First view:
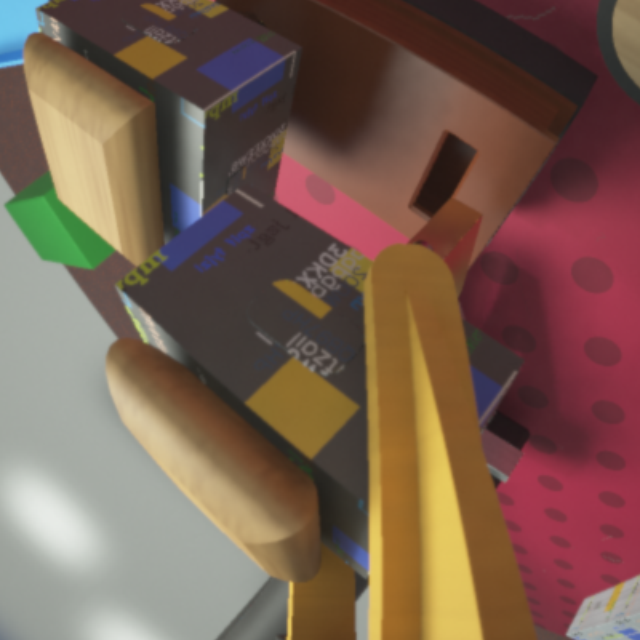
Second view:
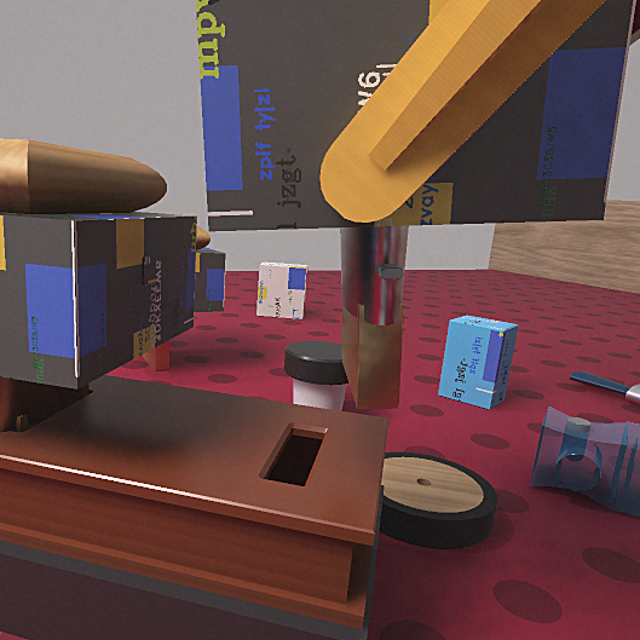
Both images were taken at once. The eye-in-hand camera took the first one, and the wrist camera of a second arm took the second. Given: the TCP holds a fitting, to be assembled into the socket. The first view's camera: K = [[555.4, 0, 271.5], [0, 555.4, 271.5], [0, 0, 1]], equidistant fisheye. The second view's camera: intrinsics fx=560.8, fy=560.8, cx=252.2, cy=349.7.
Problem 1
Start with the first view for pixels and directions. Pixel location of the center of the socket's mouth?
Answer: (441, 181)

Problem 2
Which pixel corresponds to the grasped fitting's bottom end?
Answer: (458, 247)

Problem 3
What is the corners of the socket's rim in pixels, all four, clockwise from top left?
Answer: (446, 132), (476, 152), (435, 224), (410, 207)

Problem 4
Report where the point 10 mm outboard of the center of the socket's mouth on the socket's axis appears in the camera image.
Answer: (423, 203)

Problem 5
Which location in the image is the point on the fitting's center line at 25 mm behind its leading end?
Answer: (395, 317)

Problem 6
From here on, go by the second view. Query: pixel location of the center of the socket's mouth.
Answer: (297, 450)

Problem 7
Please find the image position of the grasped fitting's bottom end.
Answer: (366, 383)

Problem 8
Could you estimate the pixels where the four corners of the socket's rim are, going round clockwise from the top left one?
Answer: (292, 424), (326, 429), (304, 484), (262, 476)

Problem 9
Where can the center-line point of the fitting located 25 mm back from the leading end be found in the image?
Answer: (370, 267)

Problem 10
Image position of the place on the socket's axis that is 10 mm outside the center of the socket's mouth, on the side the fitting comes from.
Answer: (301, 409)

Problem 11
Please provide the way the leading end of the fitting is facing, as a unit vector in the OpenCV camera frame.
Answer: [0.03, 0.95, 0.30]

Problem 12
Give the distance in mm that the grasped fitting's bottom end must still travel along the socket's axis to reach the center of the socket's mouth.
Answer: 17 mm

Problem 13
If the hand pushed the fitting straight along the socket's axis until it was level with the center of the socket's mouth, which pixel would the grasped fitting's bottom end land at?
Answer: (358, 457)

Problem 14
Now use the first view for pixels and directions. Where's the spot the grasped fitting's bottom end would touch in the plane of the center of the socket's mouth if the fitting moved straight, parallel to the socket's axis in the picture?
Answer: (487, 206)

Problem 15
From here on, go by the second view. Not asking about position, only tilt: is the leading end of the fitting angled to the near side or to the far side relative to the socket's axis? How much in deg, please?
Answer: 3° to the far side

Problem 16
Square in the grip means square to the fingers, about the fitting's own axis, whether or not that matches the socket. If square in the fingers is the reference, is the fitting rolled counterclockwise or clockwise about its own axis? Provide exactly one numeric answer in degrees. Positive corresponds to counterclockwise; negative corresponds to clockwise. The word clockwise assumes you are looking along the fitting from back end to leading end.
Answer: 13

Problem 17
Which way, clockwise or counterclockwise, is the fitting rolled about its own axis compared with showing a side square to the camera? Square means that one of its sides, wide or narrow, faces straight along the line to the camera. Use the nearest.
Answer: counterclockwise

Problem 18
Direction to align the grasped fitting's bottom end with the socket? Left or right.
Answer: left

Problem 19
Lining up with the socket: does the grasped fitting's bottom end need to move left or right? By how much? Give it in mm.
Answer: 13 mm left

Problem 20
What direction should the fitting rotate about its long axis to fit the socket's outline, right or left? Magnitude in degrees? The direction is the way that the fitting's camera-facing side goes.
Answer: 13° left

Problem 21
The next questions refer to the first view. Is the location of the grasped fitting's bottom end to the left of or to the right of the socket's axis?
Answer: right

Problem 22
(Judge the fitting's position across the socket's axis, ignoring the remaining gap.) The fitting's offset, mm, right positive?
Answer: 13 mm

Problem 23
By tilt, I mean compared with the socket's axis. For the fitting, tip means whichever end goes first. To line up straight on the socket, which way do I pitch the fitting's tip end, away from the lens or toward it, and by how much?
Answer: Away from the lens, 4°

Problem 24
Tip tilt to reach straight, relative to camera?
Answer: 4° away from the camera.
